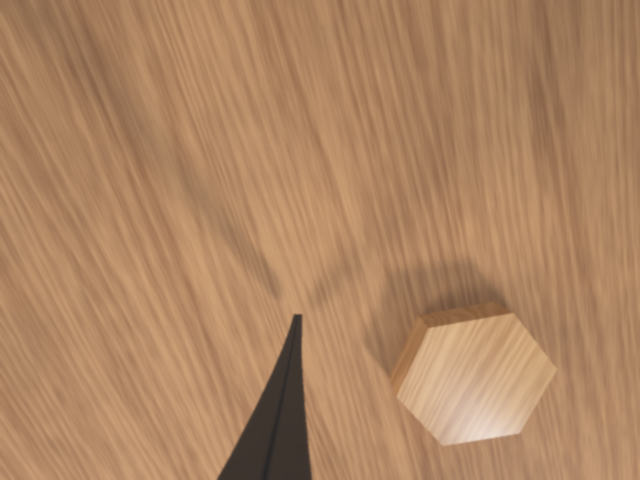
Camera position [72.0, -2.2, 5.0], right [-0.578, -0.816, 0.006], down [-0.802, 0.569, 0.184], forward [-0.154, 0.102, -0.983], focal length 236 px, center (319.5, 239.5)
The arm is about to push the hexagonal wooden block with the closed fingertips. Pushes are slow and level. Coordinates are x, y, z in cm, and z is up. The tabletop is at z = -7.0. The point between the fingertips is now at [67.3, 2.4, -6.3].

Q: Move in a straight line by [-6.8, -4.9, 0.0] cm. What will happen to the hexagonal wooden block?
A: It slides along with almost no turn.
